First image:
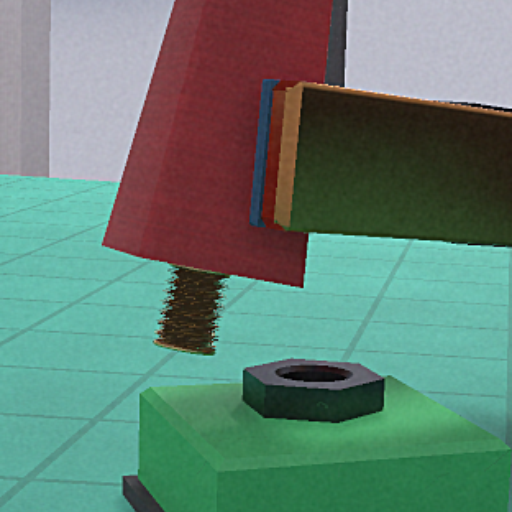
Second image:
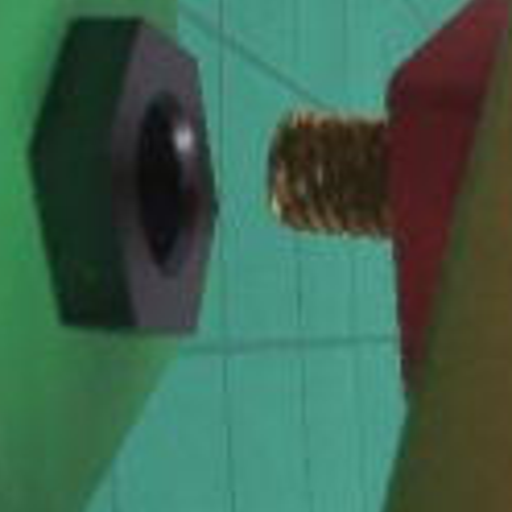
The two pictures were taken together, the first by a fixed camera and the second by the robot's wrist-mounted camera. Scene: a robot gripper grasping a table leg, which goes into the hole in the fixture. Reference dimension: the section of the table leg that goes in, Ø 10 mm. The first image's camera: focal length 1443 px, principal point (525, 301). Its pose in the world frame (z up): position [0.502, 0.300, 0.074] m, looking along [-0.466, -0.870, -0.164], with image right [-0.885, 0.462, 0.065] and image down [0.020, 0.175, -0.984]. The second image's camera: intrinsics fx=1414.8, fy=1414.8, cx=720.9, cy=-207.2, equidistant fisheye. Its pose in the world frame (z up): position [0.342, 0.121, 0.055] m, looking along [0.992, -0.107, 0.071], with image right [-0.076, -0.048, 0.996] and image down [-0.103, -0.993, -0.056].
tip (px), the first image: (184, 349)
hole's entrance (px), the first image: (314, 373)
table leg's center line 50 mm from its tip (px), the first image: (247, 31)
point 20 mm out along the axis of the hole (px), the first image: (319, 247)
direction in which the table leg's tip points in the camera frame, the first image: [-0.20, 0.98, 0.01]
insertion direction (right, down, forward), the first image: [-0.06, 0.98, 0.16]
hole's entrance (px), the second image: (168, 183)
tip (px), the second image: (289, 167)
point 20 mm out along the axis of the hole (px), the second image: (471, 176)
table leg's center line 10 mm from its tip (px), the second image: (409, 182)
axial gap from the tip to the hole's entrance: 3 mm
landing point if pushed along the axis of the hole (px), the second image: (250, 168)
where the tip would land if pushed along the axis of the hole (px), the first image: (183, 369)

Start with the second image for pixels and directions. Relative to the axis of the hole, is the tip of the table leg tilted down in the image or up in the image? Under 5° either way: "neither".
up

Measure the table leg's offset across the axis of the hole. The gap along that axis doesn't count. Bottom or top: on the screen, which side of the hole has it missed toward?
top

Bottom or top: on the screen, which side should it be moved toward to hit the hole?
bottom

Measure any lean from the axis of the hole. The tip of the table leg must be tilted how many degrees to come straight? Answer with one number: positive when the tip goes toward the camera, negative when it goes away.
+9°

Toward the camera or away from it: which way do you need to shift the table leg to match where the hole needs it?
Toward

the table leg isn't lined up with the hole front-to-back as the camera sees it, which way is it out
back, away from the camera

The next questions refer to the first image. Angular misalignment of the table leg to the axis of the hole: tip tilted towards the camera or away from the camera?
towards

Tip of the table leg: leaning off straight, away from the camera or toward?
Toward
